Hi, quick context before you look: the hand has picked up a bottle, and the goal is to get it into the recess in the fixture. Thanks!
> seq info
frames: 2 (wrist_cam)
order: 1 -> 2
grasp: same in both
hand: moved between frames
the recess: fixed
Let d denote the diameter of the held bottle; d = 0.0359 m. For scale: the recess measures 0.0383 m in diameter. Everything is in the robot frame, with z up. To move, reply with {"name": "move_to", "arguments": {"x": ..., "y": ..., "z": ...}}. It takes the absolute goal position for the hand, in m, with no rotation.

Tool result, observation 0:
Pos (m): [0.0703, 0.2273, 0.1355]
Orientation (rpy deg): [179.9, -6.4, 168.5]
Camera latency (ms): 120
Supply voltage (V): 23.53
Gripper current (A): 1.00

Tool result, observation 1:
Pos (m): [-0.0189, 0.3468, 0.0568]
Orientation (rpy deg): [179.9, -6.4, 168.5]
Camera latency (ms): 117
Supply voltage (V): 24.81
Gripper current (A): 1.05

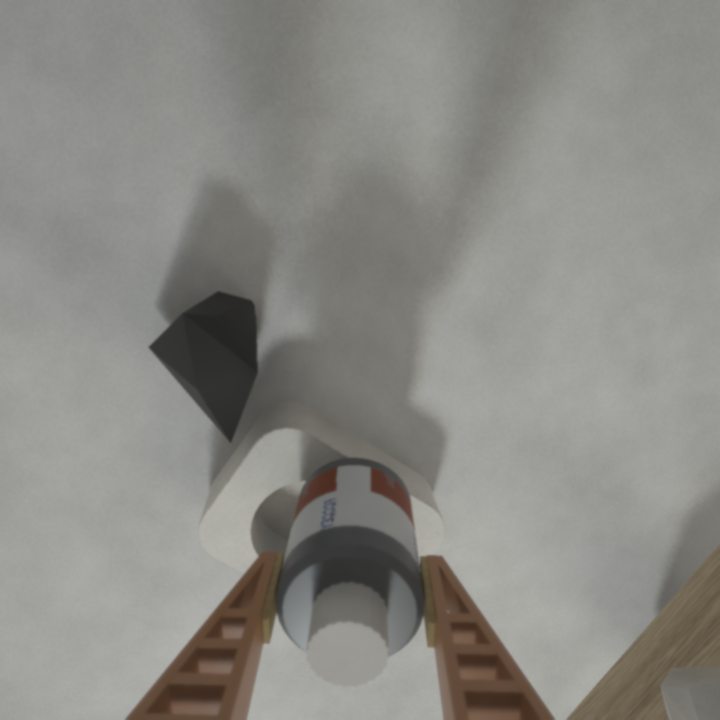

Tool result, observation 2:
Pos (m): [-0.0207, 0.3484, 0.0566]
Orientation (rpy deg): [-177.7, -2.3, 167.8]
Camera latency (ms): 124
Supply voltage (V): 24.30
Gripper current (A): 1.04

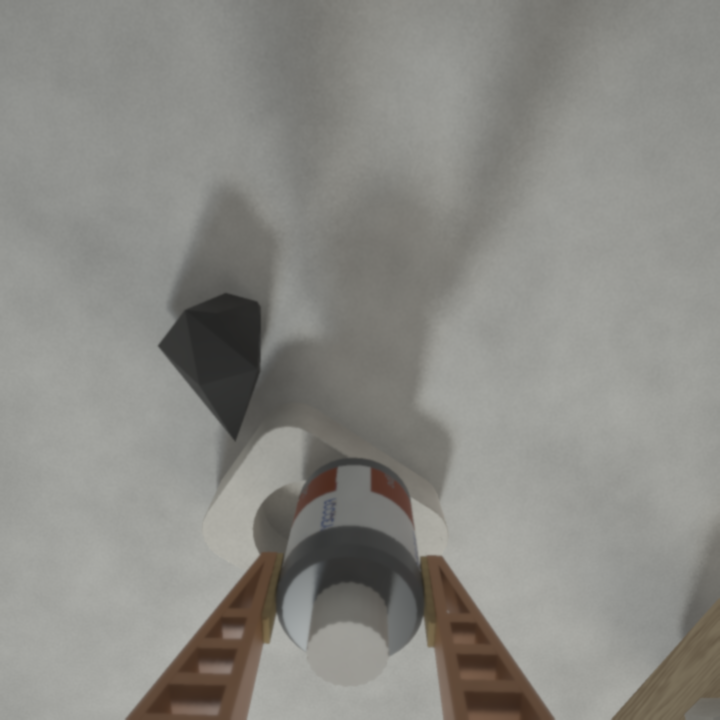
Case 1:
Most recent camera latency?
124 ms

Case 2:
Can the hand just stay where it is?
{"name": "move_to", "arguments": {"x": -0.0207, "y": 0.3484, "z": 0.0566}}

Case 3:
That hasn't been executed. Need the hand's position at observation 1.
[-0.0189, 0.3468, 0.0568]
